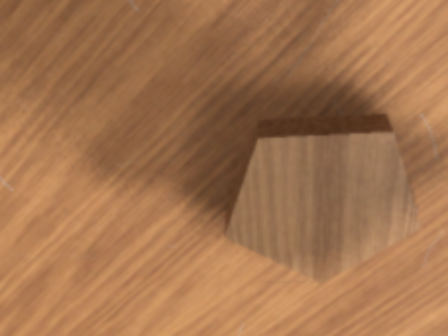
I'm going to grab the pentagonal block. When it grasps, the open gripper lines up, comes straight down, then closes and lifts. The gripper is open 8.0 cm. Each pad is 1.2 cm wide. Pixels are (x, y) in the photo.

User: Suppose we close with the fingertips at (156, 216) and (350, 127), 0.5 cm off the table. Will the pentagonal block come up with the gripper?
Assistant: No.
